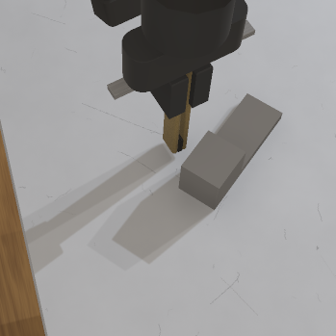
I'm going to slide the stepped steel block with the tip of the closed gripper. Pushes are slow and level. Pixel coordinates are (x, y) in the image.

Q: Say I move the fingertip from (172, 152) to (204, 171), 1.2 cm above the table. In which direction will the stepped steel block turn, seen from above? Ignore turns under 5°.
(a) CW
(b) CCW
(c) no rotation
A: b
